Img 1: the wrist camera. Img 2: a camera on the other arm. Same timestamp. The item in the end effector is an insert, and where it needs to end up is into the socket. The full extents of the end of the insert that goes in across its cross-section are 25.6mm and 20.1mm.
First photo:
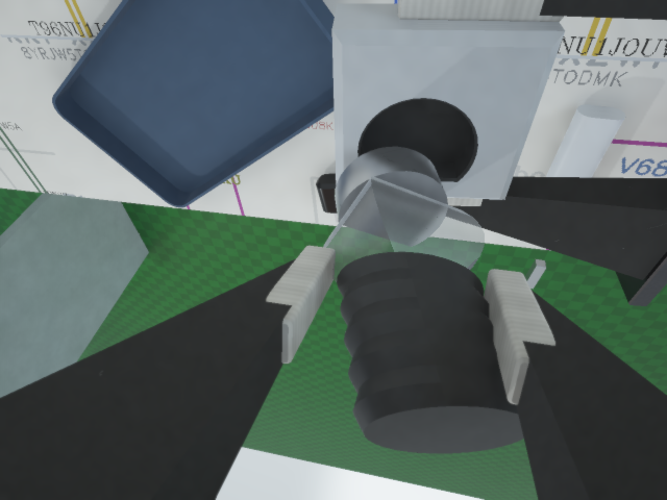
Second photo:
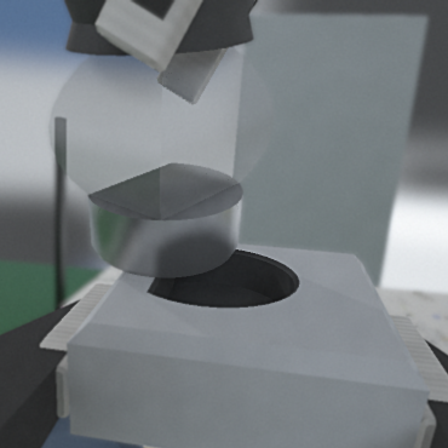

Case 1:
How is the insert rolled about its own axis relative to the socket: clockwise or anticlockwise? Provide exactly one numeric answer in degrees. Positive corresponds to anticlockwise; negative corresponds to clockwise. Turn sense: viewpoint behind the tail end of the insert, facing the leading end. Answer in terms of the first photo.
-29.1

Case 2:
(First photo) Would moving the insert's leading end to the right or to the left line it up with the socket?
right

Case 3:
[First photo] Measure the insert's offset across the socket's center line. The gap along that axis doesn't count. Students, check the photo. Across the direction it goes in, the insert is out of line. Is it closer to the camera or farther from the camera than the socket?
Farther

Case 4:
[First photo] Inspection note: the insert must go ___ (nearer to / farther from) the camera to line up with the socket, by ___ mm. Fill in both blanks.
Nearer to, 8 mm

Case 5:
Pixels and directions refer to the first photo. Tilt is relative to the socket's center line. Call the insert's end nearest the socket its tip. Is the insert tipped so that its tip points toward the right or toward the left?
Its tip points toward the left.
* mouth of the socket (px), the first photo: [416, 152]
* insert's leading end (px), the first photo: [385, 188]
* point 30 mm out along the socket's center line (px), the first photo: [424, 247]
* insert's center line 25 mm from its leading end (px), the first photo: [406, 264]
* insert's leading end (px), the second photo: [164, 242]
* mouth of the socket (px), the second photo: [211, 272]
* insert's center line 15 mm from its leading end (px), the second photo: [165, 157]
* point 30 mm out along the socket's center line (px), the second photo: [227, 69]
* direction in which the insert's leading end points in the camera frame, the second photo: [0.00, 0.84, 0.54]
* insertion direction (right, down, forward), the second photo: [-0.03, 0.92, 0.39]
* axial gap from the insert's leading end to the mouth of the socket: 2 mm
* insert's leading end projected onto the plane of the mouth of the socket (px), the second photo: [163, 254]
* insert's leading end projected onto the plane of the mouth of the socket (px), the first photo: [385, 182]
